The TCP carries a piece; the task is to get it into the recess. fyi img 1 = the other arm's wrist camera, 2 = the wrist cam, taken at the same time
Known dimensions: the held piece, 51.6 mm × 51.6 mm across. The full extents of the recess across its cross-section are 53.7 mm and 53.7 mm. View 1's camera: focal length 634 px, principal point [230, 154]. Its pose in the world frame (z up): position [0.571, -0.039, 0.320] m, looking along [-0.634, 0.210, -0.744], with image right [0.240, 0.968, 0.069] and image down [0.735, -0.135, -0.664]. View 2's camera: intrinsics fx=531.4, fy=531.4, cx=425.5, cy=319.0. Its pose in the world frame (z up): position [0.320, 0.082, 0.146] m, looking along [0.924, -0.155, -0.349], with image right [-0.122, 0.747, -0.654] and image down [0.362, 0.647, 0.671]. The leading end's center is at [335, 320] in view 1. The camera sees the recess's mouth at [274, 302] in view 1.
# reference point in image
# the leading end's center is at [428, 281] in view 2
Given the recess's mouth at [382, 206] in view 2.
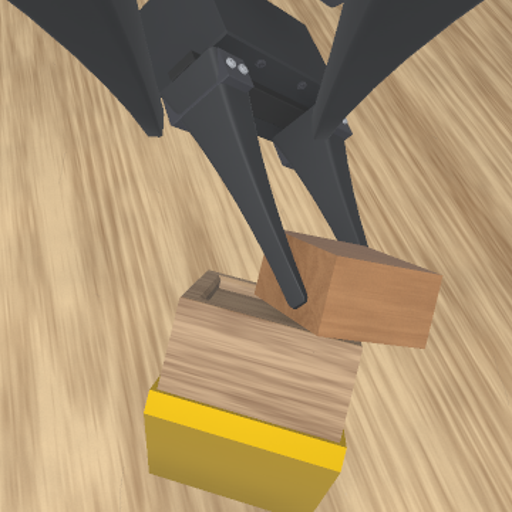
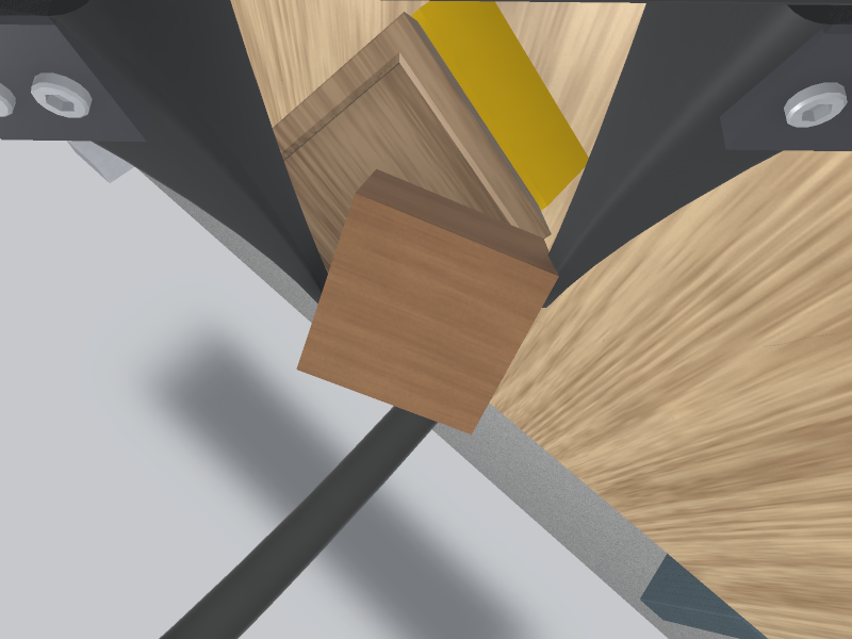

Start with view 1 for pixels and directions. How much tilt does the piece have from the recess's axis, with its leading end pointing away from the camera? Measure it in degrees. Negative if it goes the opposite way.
0
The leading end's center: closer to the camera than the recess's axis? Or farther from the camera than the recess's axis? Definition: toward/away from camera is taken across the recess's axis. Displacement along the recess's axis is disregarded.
Closer
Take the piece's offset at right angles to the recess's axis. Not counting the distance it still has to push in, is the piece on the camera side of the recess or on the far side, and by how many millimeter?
On the camera side, 2 mm.
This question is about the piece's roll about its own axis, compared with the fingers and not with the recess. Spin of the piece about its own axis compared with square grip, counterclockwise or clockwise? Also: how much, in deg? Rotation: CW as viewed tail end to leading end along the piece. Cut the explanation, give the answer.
Clockwise, 21°
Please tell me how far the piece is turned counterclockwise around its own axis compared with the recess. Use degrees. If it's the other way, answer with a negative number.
32
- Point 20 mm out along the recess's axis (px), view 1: [285, 257]
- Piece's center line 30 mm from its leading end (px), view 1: [352, 250]
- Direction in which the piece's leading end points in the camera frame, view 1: [-0.24, 0.97, -0.01]
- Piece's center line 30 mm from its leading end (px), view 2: [419, 325]
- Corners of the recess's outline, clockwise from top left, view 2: [252, 185], [398, 62], [512, 228], [369, 323]
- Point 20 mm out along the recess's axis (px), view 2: [370, 226]
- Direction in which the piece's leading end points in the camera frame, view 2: [0.08, -0.44, 0.90]
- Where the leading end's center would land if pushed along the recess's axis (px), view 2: [428, 281]
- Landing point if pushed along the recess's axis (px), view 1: [335, 320]
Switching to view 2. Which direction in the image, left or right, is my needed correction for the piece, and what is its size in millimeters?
Left, 20 mm
